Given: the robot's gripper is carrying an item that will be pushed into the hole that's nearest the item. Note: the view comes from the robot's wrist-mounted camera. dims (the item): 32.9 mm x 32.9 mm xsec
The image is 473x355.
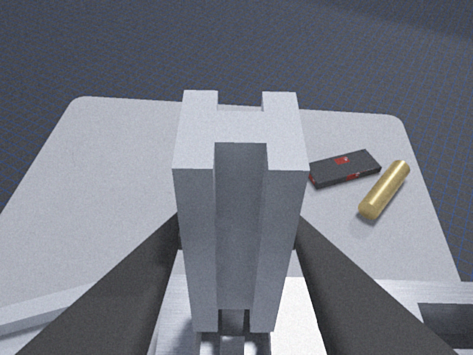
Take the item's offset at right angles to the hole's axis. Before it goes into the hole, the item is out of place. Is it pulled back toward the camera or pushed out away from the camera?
Pulled back

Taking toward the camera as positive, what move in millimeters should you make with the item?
-1.9 mm
